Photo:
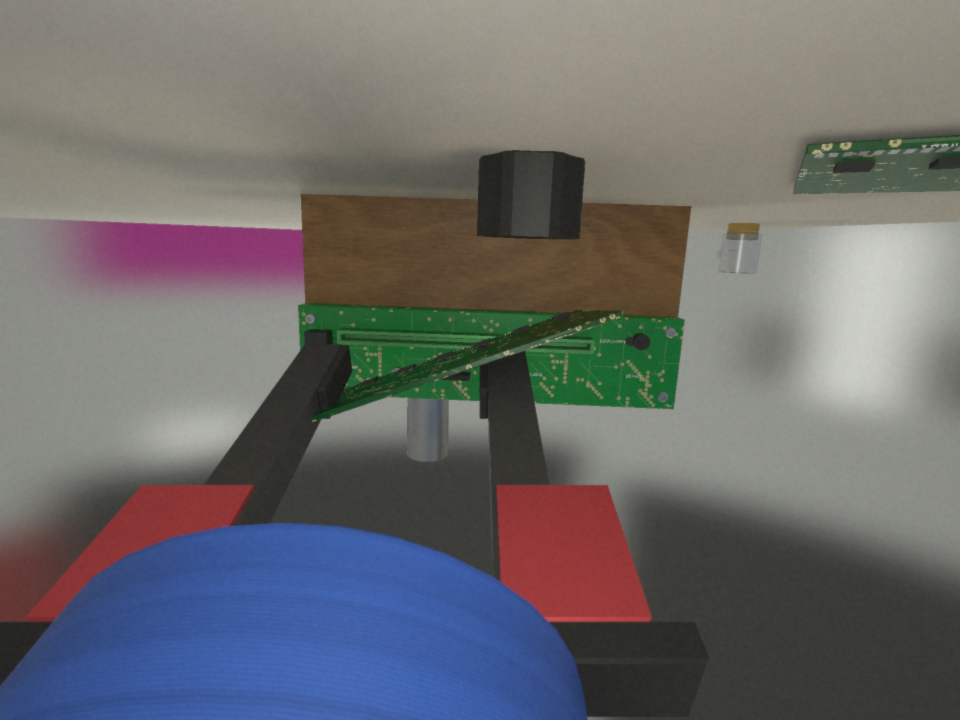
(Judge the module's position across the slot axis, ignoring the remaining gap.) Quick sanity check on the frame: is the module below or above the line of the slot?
Below
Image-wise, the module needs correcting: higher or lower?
Higher
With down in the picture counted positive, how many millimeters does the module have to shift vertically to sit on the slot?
-2.1 mm
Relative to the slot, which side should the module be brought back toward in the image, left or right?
Right
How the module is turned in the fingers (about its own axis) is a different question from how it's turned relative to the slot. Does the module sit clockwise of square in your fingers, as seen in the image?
No
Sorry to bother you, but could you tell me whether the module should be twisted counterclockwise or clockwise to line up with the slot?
Clockwise
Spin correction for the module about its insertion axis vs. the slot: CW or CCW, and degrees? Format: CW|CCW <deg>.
CW 21
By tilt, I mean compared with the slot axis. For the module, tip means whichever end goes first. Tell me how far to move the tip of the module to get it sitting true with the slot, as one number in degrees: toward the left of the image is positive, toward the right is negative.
-2°
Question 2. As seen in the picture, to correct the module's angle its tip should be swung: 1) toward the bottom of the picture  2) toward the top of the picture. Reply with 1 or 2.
2
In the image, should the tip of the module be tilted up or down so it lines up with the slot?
up
